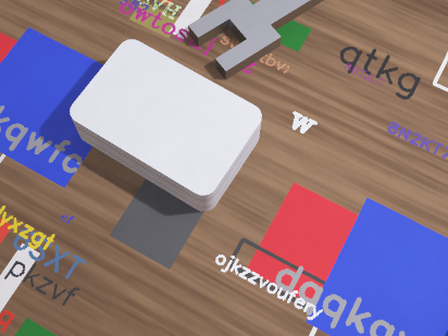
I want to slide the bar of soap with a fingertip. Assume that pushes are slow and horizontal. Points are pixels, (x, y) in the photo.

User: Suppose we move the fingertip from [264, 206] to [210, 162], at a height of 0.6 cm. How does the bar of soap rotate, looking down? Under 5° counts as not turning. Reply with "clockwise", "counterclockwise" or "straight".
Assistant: straight
